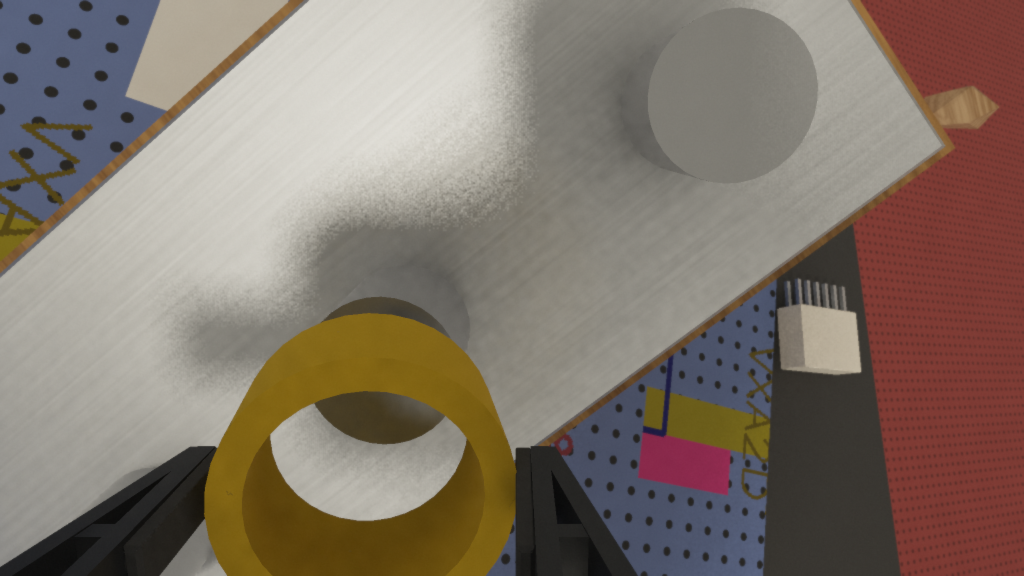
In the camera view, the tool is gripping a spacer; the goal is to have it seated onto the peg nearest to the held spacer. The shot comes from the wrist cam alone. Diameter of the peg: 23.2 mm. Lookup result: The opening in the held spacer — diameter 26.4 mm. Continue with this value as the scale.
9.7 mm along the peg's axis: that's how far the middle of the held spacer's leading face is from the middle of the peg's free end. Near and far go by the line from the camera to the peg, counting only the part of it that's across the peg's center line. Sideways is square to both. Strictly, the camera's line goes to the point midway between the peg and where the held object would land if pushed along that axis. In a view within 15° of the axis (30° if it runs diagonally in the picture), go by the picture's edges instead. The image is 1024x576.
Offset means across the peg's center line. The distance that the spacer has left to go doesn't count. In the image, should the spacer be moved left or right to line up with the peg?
Left
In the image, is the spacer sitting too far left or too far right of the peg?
Right
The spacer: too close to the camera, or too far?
Too far
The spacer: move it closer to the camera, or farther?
Closer
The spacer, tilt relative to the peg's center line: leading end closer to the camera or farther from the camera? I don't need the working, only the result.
farther
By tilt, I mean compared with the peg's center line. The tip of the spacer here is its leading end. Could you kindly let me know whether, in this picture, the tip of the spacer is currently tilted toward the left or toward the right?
The tip is tilted toward the left.
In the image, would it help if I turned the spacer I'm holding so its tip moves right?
Yes
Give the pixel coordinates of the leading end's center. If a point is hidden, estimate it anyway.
(371, 433)
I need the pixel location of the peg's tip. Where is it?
(382, 372)
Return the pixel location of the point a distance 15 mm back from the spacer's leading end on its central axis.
(367, 487)
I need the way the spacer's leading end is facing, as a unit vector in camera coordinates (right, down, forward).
[-0.17, -0.22, 0.96]
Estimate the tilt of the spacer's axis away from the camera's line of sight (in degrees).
24 degrees
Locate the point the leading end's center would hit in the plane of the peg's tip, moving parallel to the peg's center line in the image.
(384, 405)
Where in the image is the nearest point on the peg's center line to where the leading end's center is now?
(369, 396)
